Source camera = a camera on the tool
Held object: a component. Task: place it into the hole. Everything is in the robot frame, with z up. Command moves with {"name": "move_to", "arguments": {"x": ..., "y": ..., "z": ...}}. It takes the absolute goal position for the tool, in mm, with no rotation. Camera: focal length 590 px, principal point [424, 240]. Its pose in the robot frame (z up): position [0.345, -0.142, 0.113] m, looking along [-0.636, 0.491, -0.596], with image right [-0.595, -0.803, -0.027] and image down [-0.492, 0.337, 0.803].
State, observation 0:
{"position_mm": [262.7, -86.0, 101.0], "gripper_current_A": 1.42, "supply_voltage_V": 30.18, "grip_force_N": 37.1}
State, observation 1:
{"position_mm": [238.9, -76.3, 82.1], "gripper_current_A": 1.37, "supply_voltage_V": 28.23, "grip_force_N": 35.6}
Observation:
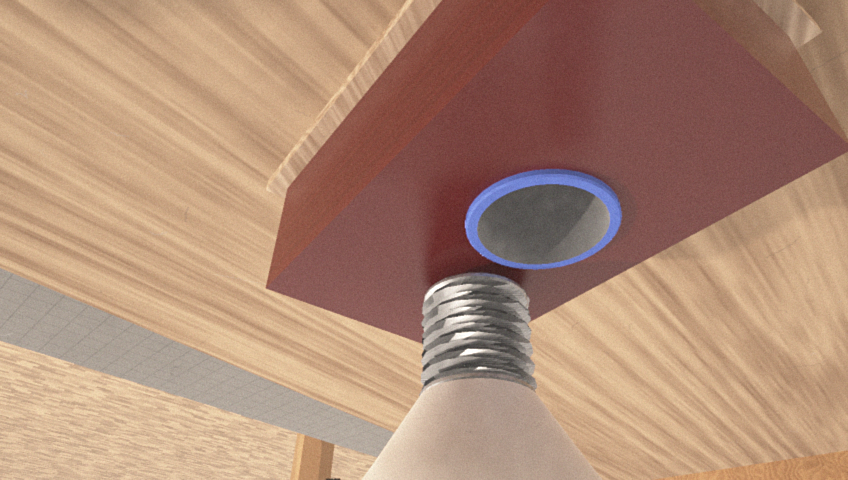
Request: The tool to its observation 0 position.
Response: {"name": "move_to", "arguments": {"x": 262.7, "y": -86.0, "z": 101.0}}
